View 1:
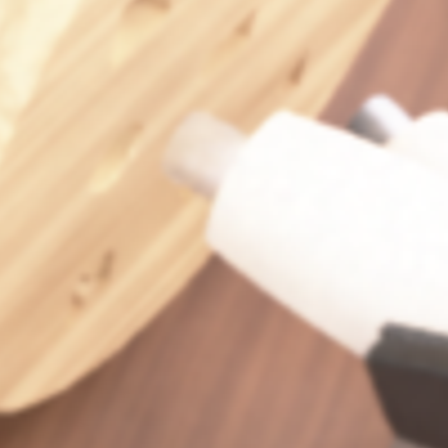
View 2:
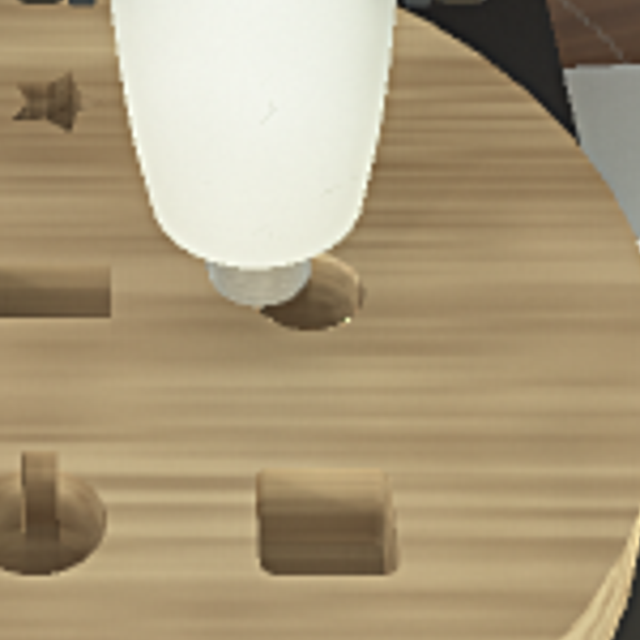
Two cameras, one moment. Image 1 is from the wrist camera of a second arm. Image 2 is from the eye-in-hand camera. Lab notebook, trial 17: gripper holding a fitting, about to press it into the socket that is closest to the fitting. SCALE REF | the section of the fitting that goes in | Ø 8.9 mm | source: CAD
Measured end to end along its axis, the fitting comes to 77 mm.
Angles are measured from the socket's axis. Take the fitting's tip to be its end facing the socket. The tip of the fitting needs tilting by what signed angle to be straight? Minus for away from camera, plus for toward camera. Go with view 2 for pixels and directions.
+2°

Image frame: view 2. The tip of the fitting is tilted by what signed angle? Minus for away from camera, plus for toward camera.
-2°

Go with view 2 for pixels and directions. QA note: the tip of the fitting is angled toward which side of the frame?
Right

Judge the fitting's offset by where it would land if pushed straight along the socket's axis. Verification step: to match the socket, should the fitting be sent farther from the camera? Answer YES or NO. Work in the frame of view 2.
YES

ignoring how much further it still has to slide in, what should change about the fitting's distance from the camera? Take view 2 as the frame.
make it farther

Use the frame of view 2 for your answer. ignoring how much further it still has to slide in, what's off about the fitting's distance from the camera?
it's too close

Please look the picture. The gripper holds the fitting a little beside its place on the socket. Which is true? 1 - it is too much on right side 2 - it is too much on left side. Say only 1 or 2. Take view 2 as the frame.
2

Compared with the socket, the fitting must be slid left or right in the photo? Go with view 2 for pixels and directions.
Right
